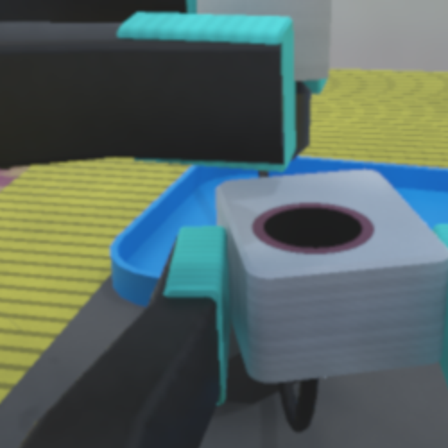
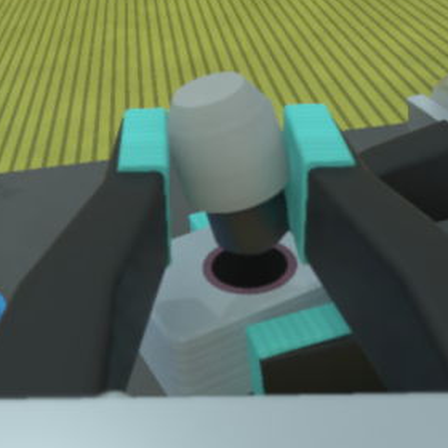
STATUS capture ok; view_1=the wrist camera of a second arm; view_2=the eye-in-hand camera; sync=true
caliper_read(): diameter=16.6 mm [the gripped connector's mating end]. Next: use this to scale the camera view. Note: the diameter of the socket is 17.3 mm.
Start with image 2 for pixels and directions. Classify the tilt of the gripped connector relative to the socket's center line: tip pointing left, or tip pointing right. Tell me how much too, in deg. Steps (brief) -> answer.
Tip at (255, 237)
30 mm back along its center line: (215, 111)
If it were straight, that would be at (242, 105)
The difference has a component of 28.0 px left
At about 5.15 px/mm, that's 28.0 / 5.15 = 5.4 mm
Its rear end leans asin(5.4 / 30) = 10° that way, so its tip points right
So: Right, 10 deg

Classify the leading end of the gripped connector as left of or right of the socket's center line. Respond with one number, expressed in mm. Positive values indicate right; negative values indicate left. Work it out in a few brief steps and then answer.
Tip at (255, 237), socket at (249, 264)
Gap along the axis ≈ 12.8 mm
Pushed straight in, it lands at (260, 288)
Its miss has a component of 9.1 px right
Scale that way ≈ 4.58 px/mm
Offset = 9.1 / 4.58 = 2.0 mm
So: 2.0

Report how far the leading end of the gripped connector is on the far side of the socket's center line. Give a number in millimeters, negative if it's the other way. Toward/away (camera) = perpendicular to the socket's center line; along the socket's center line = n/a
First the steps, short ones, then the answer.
Image 2: tip at (255, 237), socket at (249, 264)
Image 1: tip at (260, 157), socket at (312, 226)
Let g be the gap along the axis, d the offset away from image 2's camera, and s the offset to the right in image 2
s ≈ 2.0 mm
In image 2 it looks 5.5 mm out along the axis: 0.82 g + 0.57 d = 5.5
In image 1 it looks -9.0 mm across the axis (right is positive): 0.98 d - 0.22 s = -9.0
Solving: g = 12.8 mm, d = -8.7 mm
So: -8.7

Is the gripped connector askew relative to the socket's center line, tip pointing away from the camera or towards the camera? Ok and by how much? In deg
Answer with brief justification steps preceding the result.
If it were straight, the gripped connector would be seen about 57° from end-on
It's seen about 56° from end-on
Its rear end leans 57 - 56 = 1° towards the camera, so its tip points away from the camera
So: Away, 1 deg
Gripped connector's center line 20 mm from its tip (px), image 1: (263, 38)
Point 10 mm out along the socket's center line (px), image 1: (313, 173)
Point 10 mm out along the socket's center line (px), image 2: (245, 226)
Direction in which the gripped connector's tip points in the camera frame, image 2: [0.31, 0.89, 0.33]
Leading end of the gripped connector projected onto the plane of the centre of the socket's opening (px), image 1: (261, 225)
